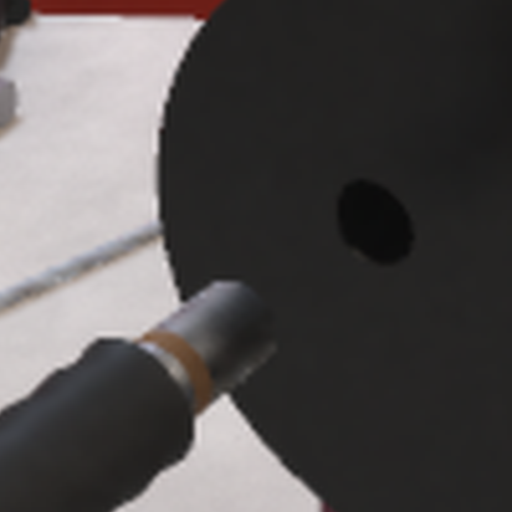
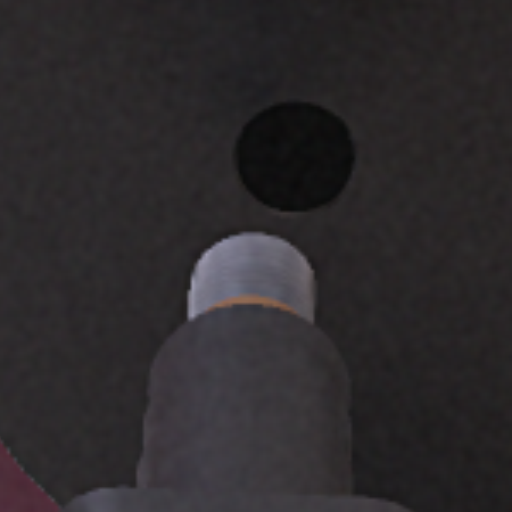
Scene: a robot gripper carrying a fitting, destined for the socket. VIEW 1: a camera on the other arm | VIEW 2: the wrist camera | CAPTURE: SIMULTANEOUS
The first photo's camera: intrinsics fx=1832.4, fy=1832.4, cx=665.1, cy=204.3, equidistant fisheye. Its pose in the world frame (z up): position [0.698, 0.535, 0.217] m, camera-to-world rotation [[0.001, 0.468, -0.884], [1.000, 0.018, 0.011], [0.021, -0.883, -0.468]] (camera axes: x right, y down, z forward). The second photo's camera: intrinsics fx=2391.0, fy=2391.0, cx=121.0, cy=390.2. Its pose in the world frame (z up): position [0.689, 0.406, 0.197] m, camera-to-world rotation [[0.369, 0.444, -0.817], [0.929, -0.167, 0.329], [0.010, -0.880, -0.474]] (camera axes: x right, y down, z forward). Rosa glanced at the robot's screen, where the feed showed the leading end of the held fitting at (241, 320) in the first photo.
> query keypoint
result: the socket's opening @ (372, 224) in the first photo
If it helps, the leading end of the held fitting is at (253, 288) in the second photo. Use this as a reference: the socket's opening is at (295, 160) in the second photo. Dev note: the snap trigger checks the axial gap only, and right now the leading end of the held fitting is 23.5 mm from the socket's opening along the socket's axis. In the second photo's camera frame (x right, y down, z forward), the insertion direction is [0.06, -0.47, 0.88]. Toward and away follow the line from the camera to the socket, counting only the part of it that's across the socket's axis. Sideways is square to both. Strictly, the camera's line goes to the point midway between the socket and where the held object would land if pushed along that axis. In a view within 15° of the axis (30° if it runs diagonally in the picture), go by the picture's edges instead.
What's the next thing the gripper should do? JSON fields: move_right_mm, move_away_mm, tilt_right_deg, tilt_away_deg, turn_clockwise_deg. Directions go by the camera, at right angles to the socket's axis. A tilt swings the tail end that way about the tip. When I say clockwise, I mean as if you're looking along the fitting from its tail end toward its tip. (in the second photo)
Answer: {"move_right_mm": 3.7, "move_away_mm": -2.5, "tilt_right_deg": 0, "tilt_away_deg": 0, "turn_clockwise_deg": 0}
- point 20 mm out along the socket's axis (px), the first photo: (281, 295)
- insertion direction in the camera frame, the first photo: [0.43, -0.42, 0.80]
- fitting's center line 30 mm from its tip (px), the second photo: (246, 455)
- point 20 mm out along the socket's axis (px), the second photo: (295, 246)
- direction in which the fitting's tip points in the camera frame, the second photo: [0.07, -0.47, 0.88]
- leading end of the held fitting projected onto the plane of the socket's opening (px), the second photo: (257, 183)
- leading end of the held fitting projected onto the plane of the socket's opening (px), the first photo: (350, 235)
